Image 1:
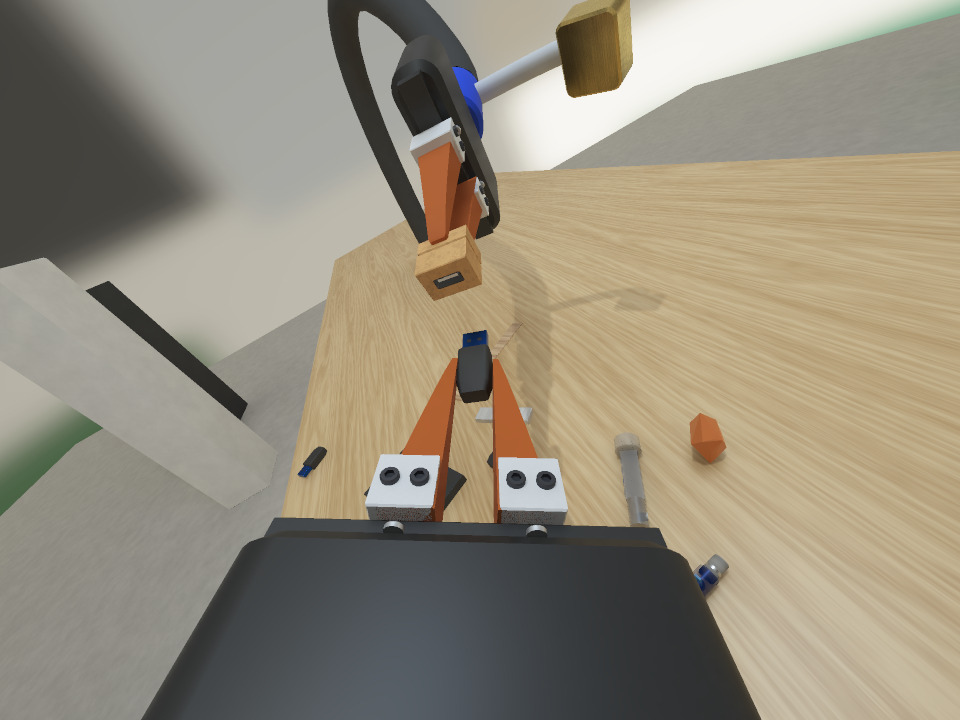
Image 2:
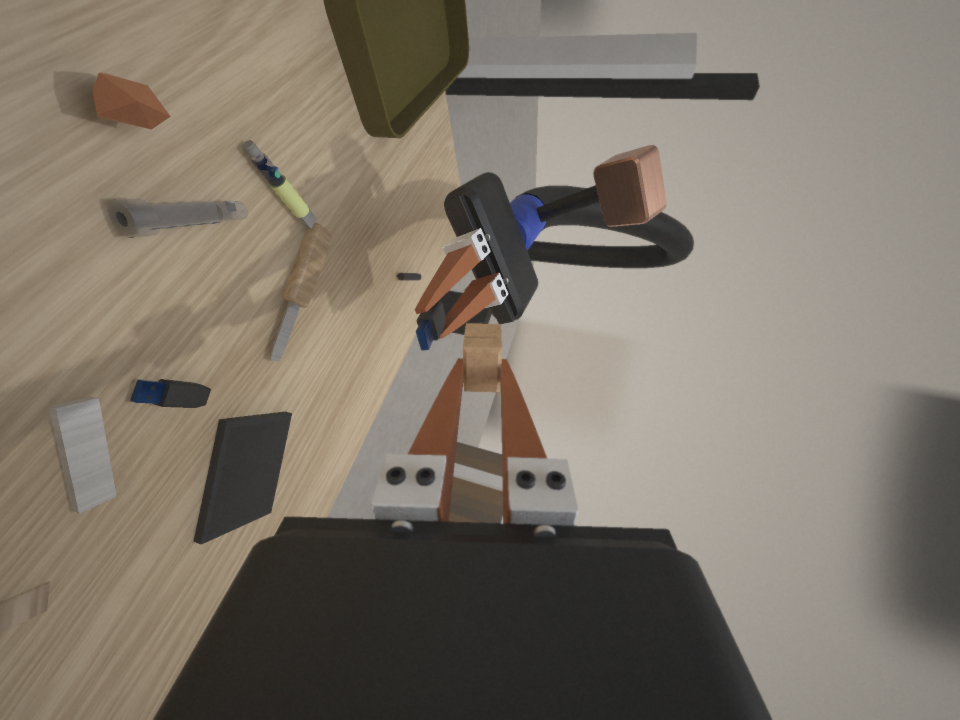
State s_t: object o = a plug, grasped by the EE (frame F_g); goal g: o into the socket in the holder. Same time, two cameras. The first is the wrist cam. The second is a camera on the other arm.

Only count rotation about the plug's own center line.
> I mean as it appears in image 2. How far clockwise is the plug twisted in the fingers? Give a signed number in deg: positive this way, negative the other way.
15.0

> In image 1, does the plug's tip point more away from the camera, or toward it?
away
